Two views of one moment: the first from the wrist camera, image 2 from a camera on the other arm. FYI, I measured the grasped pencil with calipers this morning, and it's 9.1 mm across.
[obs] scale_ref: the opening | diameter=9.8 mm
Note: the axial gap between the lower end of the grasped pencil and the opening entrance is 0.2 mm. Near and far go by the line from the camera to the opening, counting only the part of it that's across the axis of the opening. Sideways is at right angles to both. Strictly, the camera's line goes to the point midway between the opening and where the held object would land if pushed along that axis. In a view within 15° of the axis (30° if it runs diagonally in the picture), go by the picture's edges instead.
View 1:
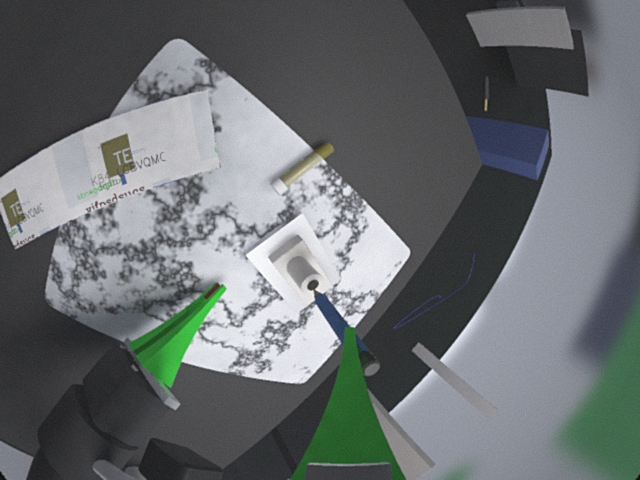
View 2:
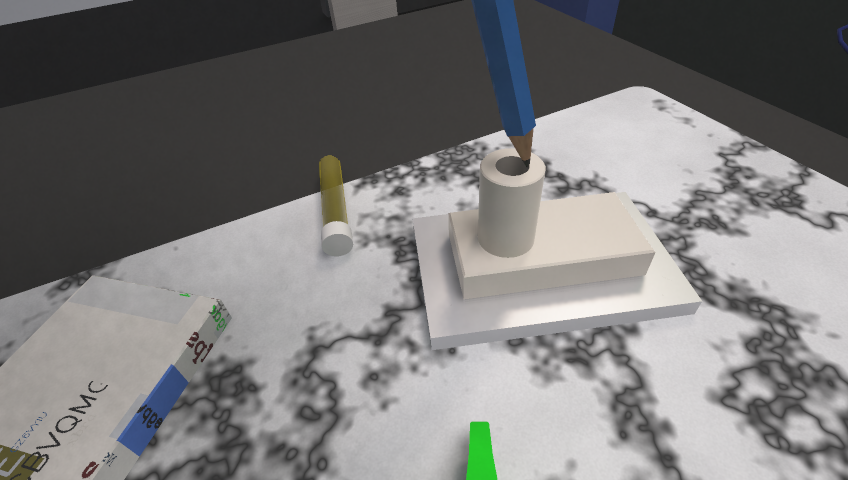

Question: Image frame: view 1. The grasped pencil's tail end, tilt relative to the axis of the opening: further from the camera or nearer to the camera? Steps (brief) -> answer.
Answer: Leading end at (313, 289)
50 mm back along its center line: (338, 324)
If it were straight, that would be at (351, 333)
The difference has a component of 12.8 px nearer to the camera
At about 0.93 px/mm, that's 12.8 / 0.93 = 13.8 mm
Its tail end leans asin(13.8 / 50) = 16° that way, so its leading end points further from the camera
Answer: Nearer
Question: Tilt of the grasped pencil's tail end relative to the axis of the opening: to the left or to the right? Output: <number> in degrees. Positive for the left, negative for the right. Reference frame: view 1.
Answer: +2
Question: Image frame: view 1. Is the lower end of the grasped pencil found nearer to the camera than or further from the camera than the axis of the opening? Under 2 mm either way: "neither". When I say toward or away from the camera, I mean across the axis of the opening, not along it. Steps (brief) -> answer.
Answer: View 1: leading end at (313, 289), opening at (313, 285)
View 2: leading end at (527, 166), opening at (512, 165)
Let g be the gap along the axis, d the offset away from view 1's camera, and s the offset to the right in view 1
s ≈ -1.8 mm
In view 1 it looks 3.1 mm out along the axis: 0.69 g + 0.72 d + 0.01 s = 3.1
In view 2 it looks 4.4 mm across the axis (right is positive): 0.94 d - 0.35 s = 4.4
Solving: g = 0.3 mm, d = 4.0 mm
Answer: Further
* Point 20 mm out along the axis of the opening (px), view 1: (326, 300)
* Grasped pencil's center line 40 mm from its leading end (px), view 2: (500, 38)
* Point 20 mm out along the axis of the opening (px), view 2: (518, 102)
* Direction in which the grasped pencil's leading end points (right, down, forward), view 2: [0.32, 0.61, 0.73]
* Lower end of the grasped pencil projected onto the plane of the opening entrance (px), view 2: (527, 167)
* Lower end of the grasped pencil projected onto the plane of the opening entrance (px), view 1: (313, 289)
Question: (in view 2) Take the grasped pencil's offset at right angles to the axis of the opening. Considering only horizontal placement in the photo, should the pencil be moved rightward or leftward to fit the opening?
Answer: It should be moved leftward.
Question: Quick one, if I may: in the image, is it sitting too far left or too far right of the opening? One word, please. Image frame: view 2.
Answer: right
